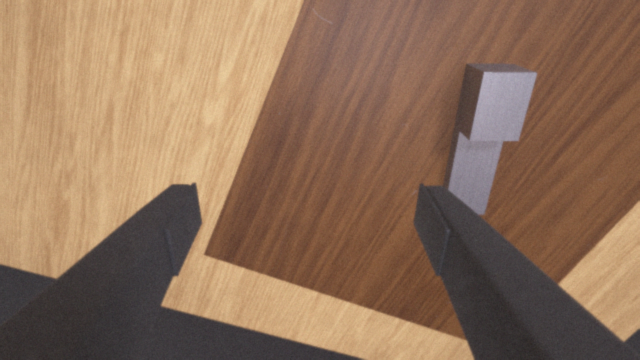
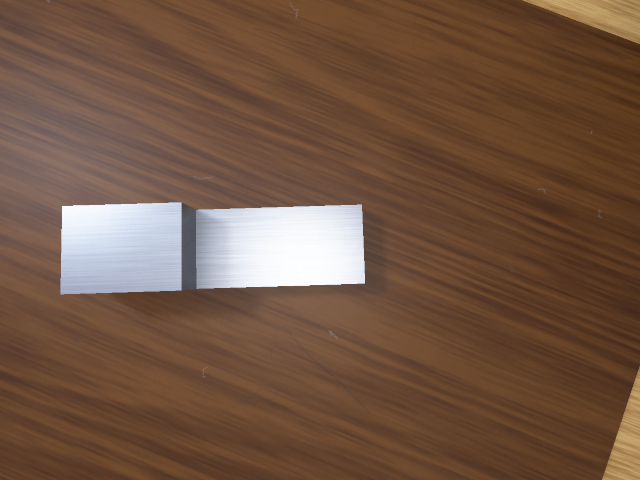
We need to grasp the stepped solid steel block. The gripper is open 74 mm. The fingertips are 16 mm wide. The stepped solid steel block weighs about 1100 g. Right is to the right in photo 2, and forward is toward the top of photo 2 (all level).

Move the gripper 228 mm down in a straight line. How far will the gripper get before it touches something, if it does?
About 219 mm
